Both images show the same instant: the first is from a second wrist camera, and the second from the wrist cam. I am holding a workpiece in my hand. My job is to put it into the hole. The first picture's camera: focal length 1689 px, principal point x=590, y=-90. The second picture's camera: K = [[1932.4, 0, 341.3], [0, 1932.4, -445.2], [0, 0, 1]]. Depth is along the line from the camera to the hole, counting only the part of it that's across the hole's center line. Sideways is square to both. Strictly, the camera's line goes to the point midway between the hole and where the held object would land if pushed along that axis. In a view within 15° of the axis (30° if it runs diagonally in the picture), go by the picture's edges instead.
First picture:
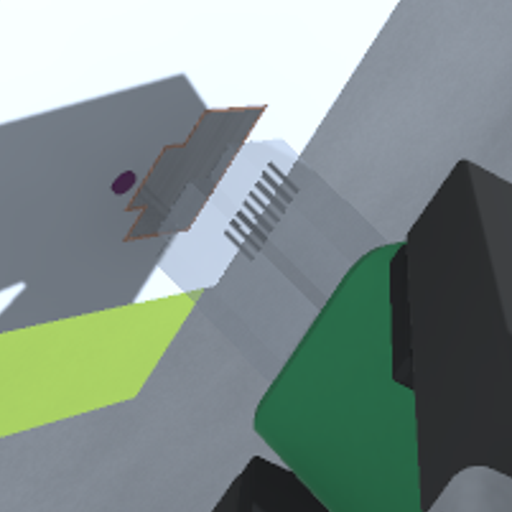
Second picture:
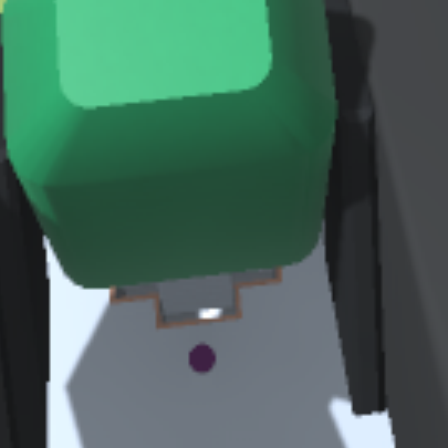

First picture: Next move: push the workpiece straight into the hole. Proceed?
Yes. It's lined up and straight, so slide it straight in.
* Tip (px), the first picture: x=217, y=197
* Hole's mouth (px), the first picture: x=196, y=172
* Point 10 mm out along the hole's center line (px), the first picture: x=279, y=254
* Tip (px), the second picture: x=192, y=233
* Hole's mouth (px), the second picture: x=192, y=238
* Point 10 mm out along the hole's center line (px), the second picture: x=187, y=210
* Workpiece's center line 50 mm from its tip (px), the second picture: x=164, y=38
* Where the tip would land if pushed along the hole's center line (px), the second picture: x=194, y=241
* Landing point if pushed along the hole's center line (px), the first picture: x=193, y=173
